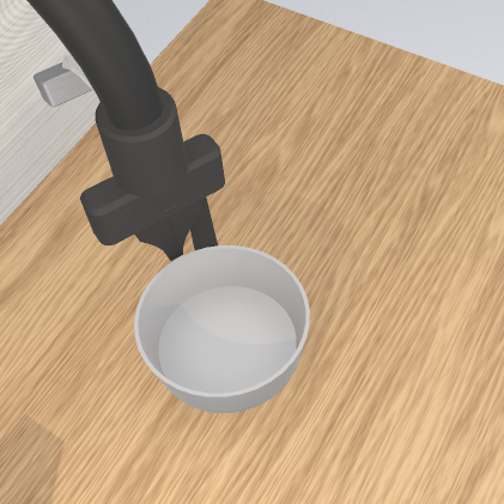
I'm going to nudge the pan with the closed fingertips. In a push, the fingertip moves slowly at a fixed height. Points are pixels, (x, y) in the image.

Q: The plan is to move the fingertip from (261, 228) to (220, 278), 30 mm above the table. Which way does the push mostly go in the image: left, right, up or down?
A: down

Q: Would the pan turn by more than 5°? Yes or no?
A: Yes
